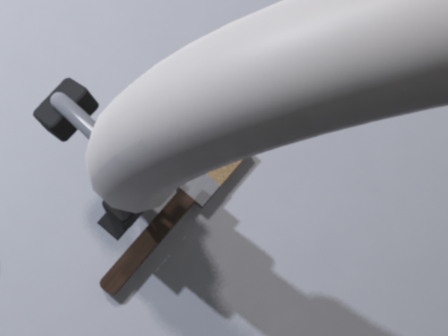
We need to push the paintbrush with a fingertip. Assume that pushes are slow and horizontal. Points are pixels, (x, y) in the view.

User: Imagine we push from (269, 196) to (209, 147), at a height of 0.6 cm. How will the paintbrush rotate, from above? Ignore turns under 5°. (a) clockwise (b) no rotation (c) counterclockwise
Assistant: c
